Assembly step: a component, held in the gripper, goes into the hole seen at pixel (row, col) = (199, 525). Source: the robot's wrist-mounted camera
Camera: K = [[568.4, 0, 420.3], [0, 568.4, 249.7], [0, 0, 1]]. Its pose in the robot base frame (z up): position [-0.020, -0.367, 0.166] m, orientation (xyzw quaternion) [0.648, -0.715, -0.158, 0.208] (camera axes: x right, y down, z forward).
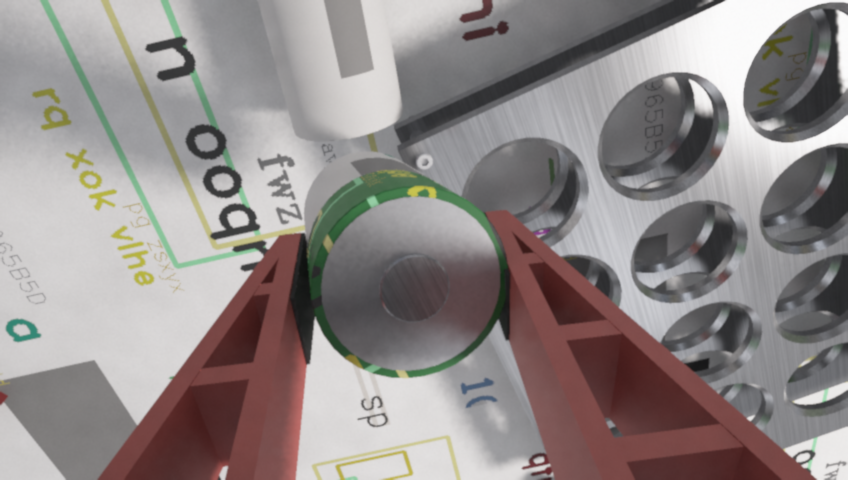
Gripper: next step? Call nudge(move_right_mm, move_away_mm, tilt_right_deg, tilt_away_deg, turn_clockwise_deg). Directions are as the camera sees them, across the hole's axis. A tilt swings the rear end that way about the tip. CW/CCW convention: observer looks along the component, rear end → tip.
nudge(43.0, 18.1, -11, 12, 0)

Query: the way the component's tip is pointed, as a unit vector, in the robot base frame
[-0.24, 0.14, -0.96]

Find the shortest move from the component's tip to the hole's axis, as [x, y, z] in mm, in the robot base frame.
[-7.7, -46.0, 0.0]
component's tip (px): (367, 214)
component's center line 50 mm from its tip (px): (401, 267)
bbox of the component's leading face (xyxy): [304, 151, 428, 273]
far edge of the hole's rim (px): (536, 247)
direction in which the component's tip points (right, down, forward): [-0.21, -0.25, 0.94]
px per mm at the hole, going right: 3.4
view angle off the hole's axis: 29°
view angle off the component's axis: 13°
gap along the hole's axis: 14.0 mm
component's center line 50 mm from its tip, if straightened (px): (370, 331)
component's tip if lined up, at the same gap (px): (538, 221)
